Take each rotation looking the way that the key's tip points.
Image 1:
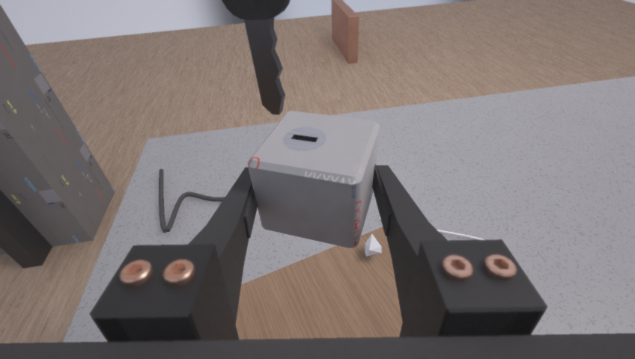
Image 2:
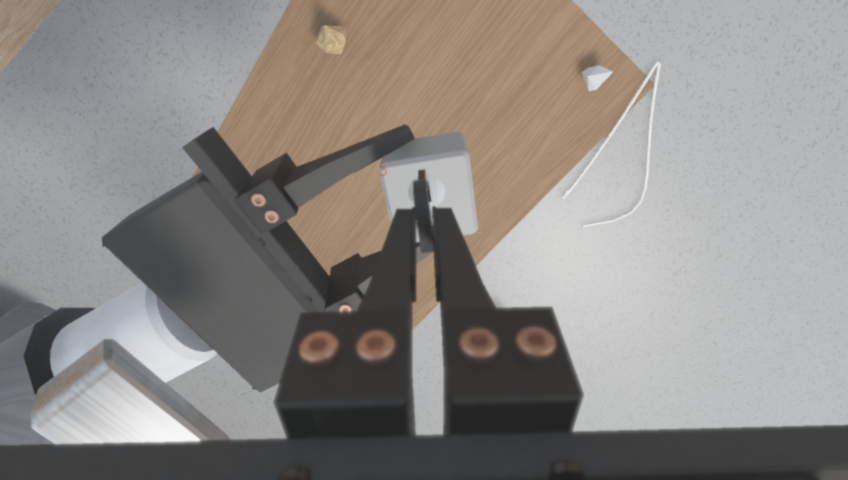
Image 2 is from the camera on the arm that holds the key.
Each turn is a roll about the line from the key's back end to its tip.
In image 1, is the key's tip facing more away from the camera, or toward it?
away

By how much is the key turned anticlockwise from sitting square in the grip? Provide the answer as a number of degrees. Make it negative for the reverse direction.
6.0

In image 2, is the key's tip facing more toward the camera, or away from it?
away
